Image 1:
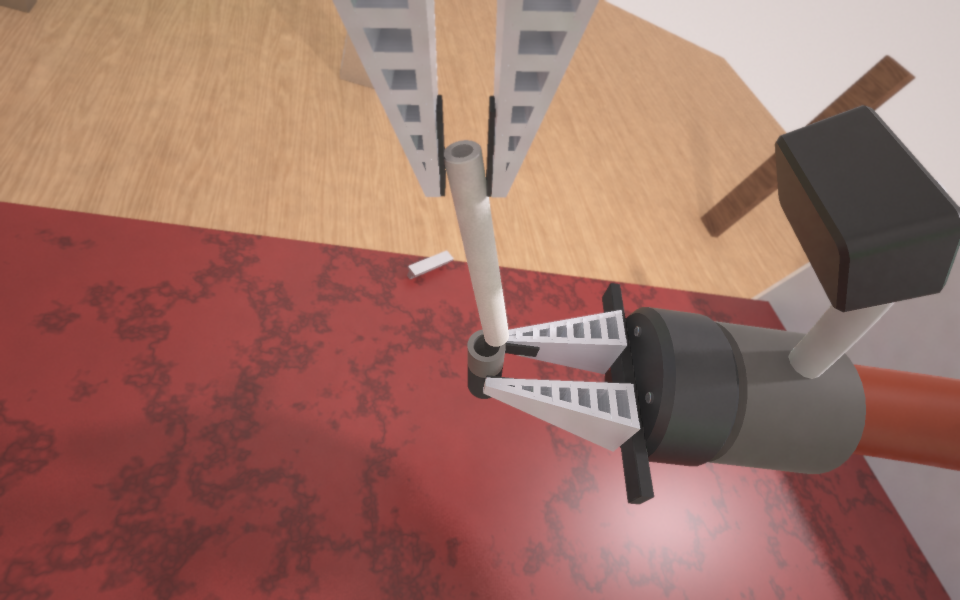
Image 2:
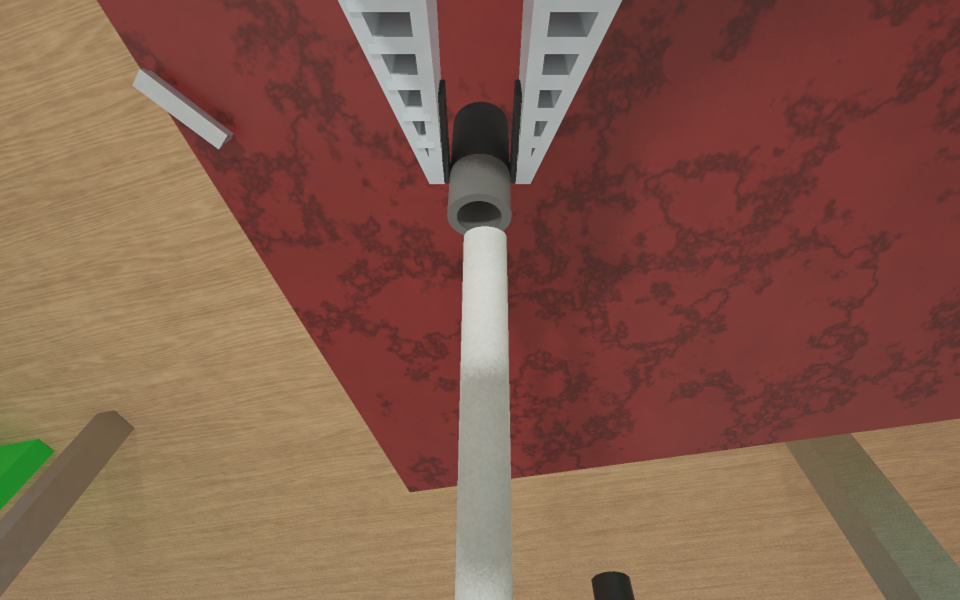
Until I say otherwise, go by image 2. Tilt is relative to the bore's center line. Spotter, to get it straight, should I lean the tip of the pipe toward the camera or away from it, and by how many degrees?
Away from the camera, 9°

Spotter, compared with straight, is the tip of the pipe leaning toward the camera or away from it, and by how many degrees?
Toward the camera, 9°

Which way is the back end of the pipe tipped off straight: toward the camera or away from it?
The back end is tipped away from the camera.

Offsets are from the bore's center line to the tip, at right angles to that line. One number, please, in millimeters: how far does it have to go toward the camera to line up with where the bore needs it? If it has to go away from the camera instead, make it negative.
-4.0 mm

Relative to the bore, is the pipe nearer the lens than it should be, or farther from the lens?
Nearer

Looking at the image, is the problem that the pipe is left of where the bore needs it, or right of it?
It's right of it.
